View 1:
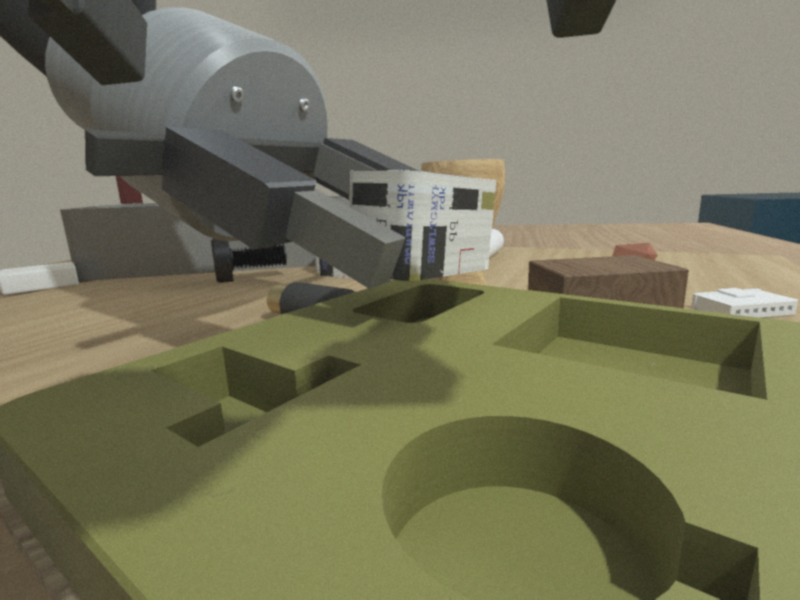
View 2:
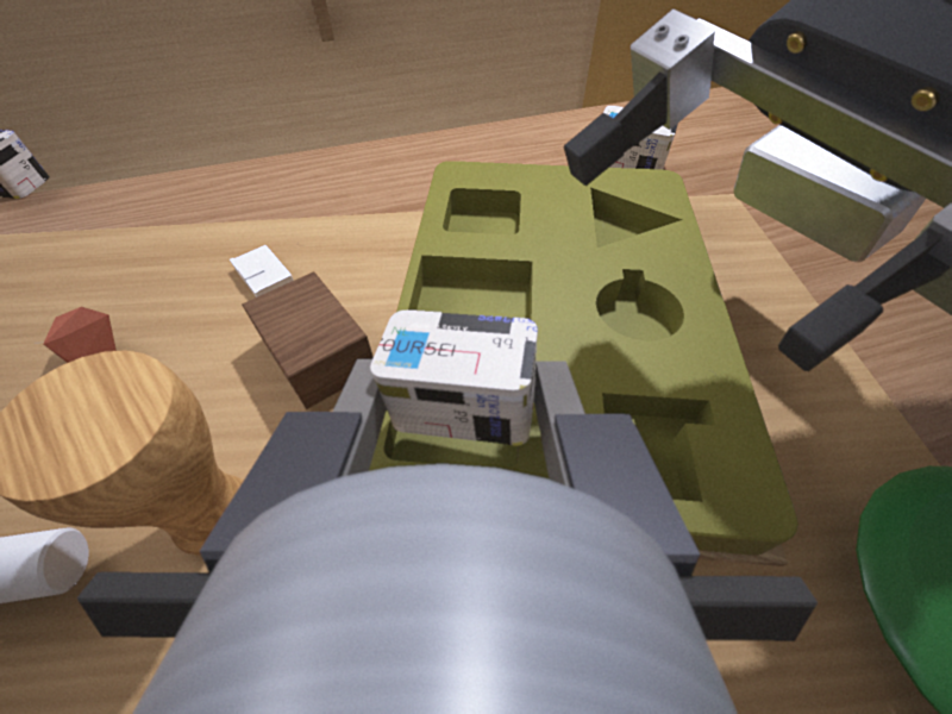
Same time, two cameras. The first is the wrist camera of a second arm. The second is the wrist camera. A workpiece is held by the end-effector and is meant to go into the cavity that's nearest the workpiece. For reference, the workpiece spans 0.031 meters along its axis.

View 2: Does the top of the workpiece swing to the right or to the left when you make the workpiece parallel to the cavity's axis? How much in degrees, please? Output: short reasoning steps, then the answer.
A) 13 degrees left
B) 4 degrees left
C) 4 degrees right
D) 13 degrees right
Leading end at x=464, y=404
30 mm back along its center line: x=455, y=348
If it were straight, that would be at x=462, y=352
The difference has a component of 6.5 px to the left
At about 3.28 px/mm, that's 6.5 / 3.28 = 2.0 mm
Its top leans asin(2.0 / 30) = 4° that way, so its leading end points to the right
Answer: C
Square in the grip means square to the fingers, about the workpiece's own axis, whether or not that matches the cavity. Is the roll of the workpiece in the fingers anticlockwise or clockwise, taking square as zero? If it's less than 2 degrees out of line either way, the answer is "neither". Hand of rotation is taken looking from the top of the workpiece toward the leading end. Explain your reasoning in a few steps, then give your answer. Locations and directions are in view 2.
Across its leading end, its midline runs from x=400, y=397 to x=532, y=411
Square in the fingers, that would run from x=398, y=407 to x=532, y=401
So it's rolled about 10° clockwise
Answer: Clockwise
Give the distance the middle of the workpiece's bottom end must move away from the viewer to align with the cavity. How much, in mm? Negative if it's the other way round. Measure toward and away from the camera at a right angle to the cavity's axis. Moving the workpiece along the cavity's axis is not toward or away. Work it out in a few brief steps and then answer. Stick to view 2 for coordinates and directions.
View 2: leading end at x=464, y=404, cavity at x=453, y=428
View 1: leading end at x=421, y=268, cavity at x=422, y=300
Let g be the gap along the axis, d the offset away from view 2's camera, and s the offset to the right in view 2
s ≈ 4.6 mm
In view 2 it looks 7.9 mm out along the axis: 0.48 g + 0.88 d - 0.02 s = 7.9
In view 1 it looks 11.0 mm out along the axis: 0.97 g - 0.11 d - 0.23 s = 11.0
Solving: g = 12.7 mm, d = 2.2 mm
Answer: -2.2
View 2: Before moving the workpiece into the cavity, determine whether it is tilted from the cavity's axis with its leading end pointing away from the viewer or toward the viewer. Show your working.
If it were straight, the workpiece would be seen about 32° from end-on
It's seen about 35° from end-on
Its top leans 35 - 32 = 3° away from the viewer, so its leading end points toward the viewer
Answer: Toward
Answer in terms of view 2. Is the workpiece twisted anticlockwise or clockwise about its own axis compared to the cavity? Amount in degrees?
Clockwise, 5 degrees
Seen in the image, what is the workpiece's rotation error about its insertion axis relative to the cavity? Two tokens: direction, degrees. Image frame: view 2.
clockwise 5
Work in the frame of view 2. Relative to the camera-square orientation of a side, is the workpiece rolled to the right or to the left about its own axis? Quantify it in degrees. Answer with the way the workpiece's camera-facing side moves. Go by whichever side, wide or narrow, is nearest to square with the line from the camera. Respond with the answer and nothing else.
Left, 19 degrees
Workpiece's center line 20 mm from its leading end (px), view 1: x=425, y=209
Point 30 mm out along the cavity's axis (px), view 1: x=420, y=217
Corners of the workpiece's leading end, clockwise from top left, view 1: x=341, y=268, x=431, y=258, x=492, y=268, x=407, y=282
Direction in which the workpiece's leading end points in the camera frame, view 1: [-0.05, 0.97, 0.22]
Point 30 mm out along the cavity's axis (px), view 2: x=449, y=382
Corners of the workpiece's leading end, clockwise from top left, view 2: x=411, y=367, x=536, y=379, x=528, y=447, x=389, y=430
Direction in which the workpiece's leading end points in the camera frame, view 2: [0.08, 0.65, 0.76]
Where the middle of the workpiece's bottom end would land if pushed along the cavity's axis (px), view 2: x=465, y=422
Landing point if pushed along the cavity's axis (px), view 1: x=422, y=304
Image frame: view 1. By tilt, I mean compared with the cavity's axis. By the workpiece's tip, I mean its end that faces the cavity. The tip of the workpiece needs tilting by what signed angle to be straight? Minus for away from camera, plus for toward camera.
-2°
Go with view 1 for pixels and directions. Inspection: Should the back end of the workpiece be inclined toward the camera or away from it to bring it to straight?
The back end should be inclined 2° toward the camera.
